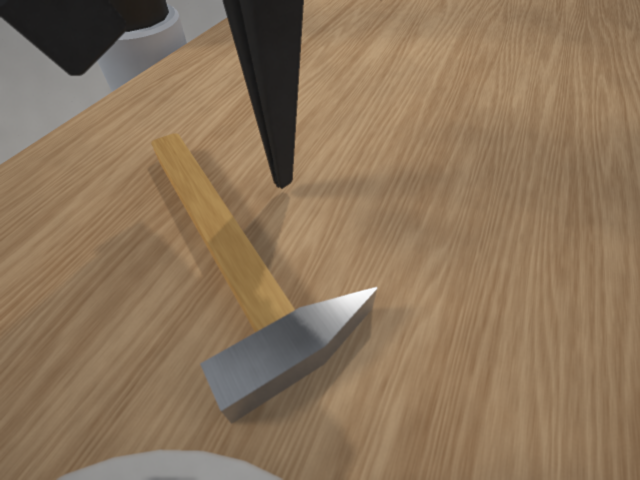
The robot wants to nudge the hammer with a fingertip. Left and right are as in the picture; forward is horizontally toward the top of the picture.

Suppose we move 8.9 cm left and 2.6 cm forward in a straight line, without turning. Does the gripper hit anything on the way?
Yes
